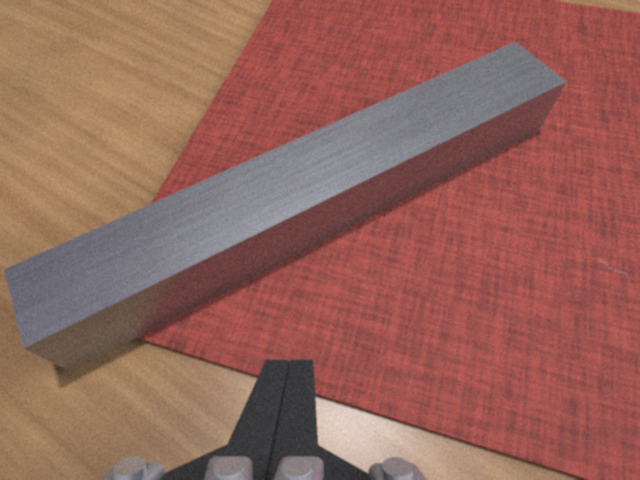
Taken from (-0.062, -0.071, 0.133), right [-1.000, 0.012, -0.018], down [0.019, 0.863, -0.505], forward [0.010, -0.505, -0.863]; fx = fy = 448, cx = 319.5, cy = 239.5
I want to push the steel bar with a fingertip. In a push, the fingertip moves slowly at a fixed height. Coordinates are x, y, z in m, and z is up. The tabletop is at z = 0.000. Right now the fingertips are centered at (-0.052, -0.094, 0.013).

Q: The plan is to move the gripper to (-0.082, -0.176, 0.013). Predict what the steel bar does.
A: It slides, and turns counterclockwise by about 10° (seen from above).
